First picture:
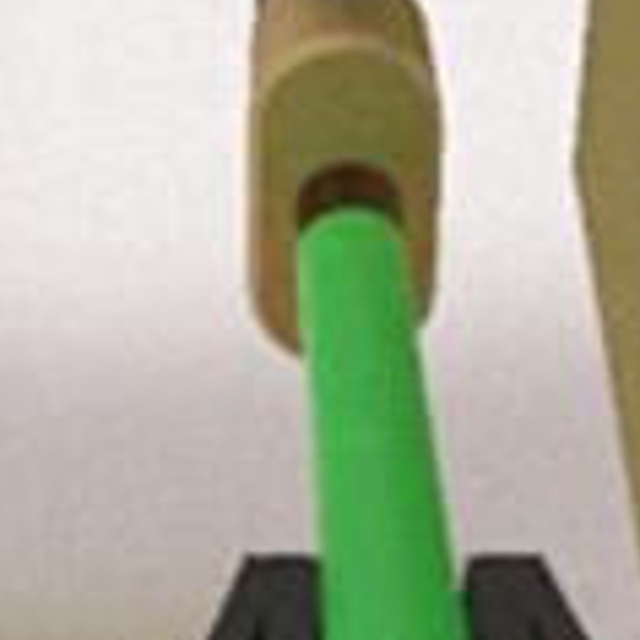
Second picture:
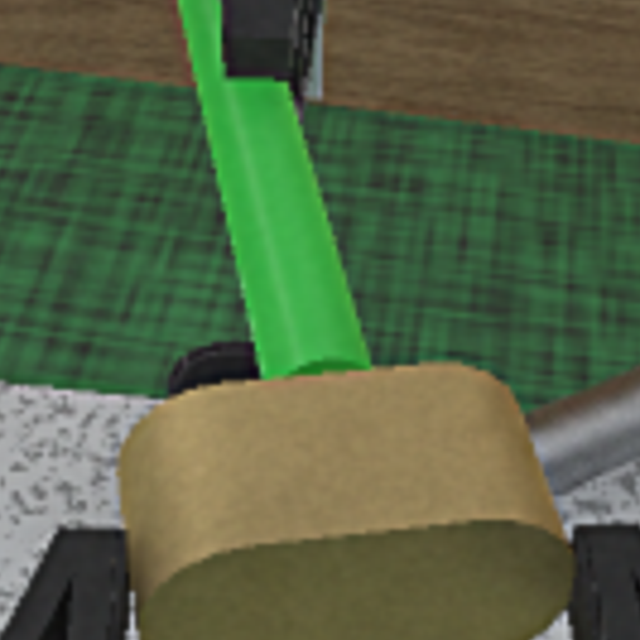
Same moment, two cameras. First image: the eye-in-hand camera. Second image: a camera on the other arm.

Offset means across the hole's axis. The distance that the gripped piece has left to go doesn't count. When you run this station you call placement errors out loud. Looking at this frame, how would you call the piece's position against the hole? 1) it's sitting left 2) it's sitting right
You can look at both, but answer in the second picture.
2
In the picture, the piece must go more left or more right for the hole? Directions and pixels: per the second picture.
More left
